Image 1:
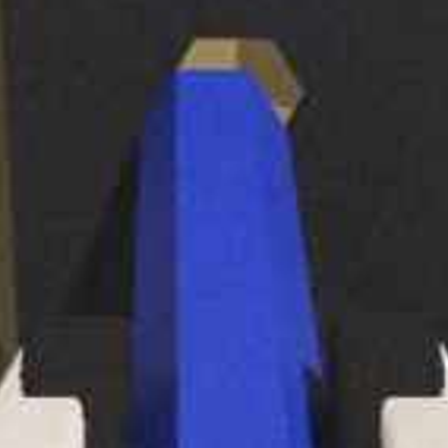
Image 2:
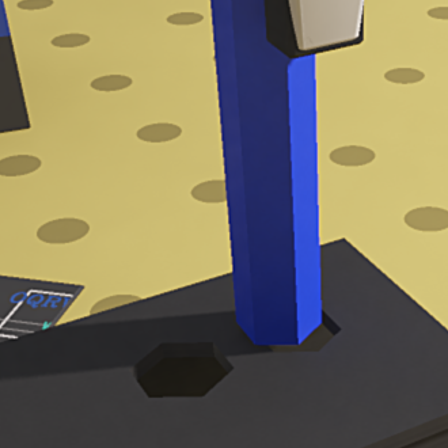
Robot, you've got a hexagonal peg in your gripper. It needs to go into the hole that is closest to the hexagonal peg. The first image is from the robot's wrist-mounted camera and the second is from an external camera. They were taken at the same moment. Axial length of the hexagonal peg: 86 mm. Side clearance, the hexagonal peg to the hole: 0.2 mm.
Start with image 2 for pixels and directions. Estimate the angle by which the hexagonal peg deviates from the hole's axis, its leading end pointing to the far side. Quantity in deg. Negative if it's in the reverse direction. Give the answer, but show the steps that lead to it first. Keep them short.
If it were straight, the hexagonal peg would be seen about 56° from end-on
It's seen about 53° from end-on
Its tail end leans 56 - 53 = 3° to the near side, so its leading end points to the far side
Answer: 3
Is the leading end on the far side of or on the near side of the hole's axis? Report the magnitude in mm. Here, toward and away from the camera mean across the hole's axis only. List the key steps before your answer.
Image 2: leading end at (279, 326), hole at (298, 329)
Image 1: leading end at (213, 124), hole at (233, 99)
Let g be the gap along the axis, d the offset away from image 2's camera, and s the offset to the right in image 2
s ≈ -3.3 mm
In image 2 it looks 0.9 mm out along the axis: 0.82 g + 0.57 d + 0.01 s = 0.9
In image 1 it looks -2.0 mm across the axis (right is positive): -0.93 d + 0.36 s = -2.0
Solving: g = 0.5 mm, d = 0.9 mm
Answer: Far side, 0.9 mm
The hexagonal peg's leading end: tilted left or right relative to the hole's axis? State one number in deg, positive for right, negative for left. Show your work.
Leading end at (279, 326)
50 mm back along its center line: (265, 59)
If it were straight, that would be at (257, 53)
The difference has a component of 7.8 px right
At about 6.69 px/mm, that's 7.8 / 6.69 = 1.2 mm
Its tail end leans asin(1.2 / 50) = 1° that way, so its leading end points left
Answer: -1
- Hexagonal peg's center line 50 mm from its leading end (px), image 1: (226, 370)
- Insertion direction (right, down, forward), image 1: [0.07, -0.33, 0.94]
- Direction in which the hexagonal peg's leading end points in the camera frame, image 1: [0.01, -0.33, 0.94]
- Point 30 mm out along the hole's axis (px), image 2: (287, 177)
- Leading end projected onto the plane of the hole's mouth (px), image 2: (279, 328)
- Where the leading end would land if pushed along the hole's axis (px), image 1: (213, 122)
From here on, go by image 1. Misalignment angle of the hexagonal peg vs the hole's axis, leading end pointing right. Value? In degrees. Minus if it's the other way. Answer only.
-3
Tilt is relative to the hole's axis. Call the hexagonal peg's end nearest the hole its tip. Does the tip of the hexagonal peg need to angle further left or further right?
Further right
